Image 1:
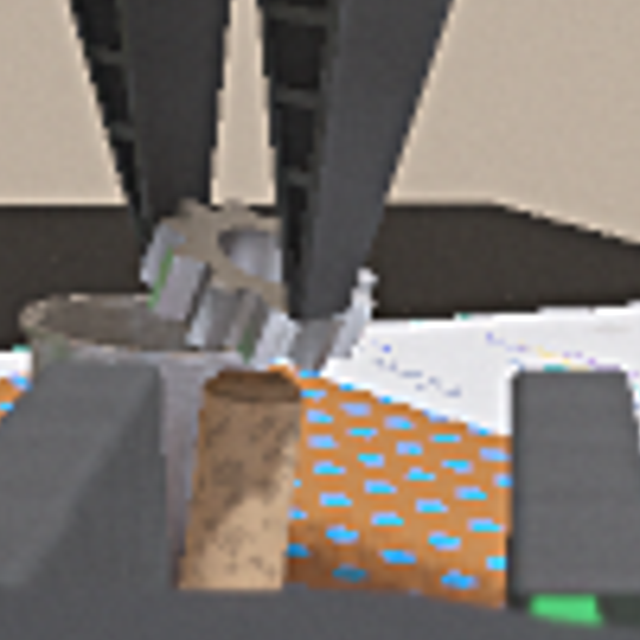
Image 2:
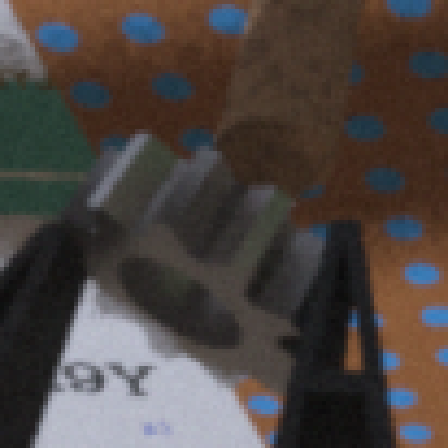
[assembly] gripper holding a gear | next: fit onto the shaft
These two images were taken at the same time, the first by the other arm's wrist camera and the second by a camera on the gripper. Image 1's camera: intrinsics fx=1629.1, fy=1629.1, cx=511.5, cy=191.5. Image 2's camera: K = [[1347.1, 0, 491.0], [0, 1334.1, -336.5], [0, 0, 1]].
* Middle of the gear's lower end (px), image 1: [249, 310]
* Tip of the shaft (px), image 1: [255, 377]
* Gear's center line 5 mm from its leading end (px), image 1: [262, 276]
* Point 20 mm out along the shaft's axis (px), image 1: [272, 224]
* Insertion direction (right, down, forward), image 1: [-0.13, 0.98, 0.13]
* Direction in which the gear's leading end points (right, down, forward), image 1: [-0.38, 0.86, 0.33]
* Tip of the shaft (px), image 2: [271, 170]
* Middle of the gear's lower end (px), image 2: [224, 230]
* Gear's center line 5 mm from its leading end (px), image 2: [196, 275]
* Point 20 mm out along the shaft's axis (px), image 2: [232, 357]
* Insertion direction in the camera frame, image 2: [0.05, -0.56, 0.82]
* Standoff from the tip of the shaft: 9.6 mm
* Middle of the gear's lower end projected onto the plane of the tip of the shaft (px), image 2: [244, 146]
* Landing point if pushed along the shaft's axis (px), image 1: [240, 385]
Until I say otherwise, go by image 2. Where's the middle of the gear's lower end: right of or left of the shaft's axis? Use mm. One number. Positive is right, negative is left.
-3.3
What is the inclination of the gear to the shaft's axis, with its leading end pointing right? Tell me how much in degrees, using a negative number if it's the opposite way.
19
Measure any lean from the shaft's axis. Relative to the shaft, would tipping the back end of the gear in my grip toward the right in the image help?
Yes
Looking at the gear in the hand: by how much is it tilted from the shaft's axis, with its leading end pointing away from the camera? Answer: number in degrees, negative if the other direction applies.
-7
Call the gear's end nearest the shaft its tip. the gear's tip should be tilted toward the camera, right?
no
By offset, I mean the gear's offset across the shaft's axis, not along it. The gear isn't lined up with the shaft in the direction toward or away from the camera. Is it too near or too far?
Too near
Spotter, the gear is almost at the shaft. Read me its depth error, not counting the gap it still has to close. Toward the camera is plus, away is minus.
+3.3 mm
